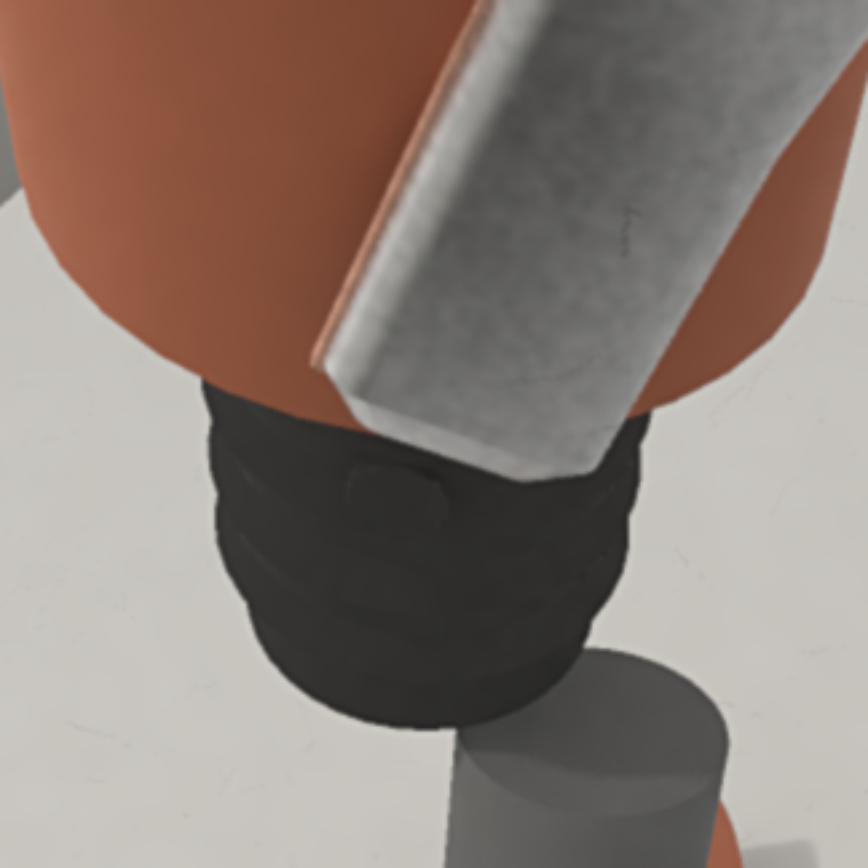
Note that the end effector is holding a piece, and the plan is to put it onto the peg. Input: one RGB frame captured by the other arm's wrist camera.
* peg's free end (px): (594, 726)
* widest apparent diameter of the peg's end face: 274 px
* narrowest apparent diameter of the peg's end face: 167 px
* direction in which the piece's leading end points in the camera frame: [-0.20, 0.58, 0.79]
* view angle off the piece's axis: 38 degrees
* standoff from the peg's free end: 0.0050 m
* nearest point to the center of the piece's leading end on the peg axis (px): (602, 667)
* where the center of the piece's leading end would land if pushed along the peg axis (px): (420, 651)
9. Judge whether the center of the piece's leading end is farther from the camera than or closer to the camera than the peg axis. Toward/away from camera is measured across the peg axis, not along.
farther
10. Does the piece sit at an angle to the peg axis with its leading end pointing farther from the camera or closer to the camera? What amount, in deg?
18 degrees farther
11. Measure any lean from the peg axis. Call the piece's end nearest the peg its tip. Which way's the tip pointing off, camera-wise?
Away from the camera.
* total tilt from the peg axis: 18 degrees
